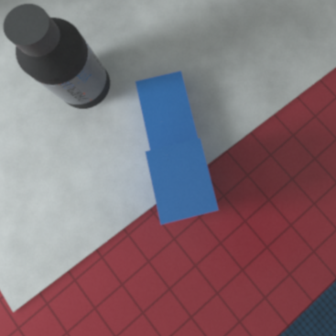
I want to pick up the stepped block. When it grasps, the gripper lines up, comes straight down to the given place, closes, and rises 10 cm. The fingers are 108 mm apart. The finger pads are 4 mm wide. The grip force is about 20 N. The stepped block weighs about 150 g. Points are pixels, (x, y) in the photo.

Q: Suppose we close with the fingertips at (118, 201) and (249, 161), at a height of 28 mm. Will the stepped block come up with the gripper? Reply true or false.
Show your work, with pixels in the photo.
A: Way in: clear.
The fingers overlap it by 25 mm from their tips.
Width at the pads: 41 mm
Once gripped, the pads press on it head-on.
Weight: about 150 g
Center of mass: (177, 161), 18 mm horizontally from the middle of where it's gripped
The pads can hold that.
Answer: true
